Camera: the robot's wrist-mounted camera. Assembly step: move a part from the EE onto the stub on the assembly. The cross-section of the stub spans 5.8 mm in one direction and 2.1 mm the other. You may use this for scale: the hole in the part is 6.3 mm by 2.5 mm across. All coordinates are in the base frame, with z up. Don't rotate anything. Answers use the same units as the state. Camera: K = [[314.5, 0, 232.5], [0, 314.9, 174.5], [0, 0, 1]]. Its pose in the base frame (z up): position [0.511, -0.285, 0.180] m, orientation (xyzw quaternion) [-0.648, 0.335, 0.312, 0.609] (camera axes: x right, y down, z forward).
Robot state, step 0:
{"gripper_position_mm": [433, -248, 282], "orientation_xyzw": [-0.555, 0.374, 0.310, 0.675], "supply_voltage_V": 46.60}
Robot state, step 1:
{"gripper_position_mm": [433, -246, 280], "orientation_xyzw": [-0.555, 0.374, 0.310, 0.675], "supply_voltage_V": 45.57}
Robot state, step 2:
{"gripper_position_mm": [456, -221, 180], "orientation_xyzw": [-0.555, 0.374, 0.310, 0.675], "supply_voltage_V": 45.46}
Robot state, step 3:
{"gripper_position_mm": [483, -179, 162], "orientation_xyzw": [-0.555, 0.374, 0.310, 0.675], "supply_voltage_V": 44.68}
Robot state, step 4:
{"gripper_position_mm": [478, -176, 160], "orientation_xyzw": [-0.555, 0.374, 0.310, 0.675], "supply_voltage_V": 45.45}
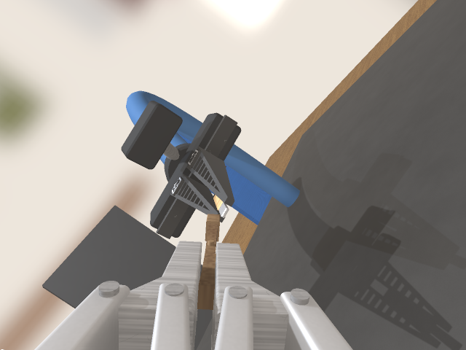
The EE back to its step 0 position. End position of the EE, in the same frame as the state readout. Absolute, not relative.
[433, -248, 282]

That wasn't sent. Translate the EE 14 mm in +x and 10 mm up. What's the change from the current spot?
[14, 0, 10]

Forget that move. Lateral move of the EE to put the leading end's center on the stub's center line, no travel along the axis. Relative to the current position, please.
[7, 0, -4]
